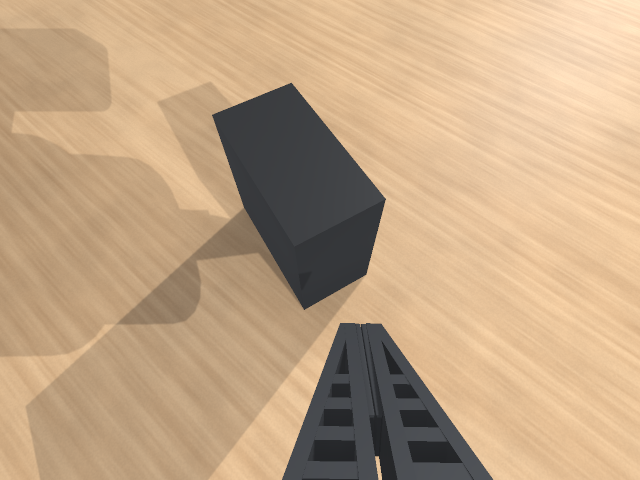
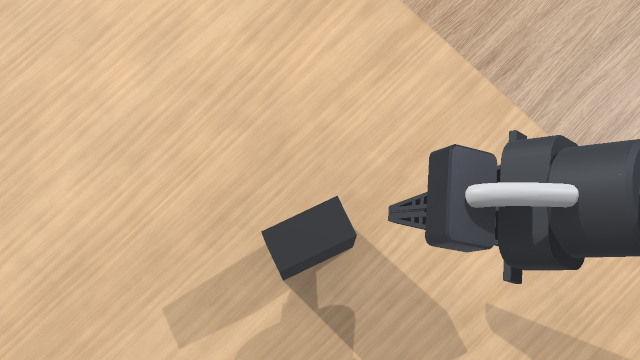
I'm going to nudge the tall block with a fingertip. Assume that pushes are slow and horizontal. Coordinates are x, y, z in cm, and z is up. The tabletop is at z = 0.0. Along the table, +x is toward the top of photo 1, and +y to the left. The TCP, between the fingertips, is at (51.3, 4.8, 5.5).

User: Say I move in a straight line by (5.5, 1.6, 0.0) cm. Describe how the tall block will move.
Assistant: It slides along with almost no turn.

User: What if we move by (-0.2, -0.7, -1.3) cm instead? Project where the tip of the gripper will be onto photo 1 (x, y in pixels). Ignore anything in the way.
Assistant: (379, 356)

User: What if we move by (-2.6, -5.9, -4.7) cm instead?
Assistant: (516, 442)

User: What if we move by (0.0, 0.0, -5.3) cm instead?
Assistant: (348, 370)

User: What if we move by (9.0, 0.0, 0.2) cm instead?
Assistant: (348, 106)

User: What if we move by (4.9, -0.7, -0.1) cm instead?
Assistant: (373, 196)

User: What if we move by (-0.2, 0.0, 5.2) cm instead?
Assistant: (388, 275)
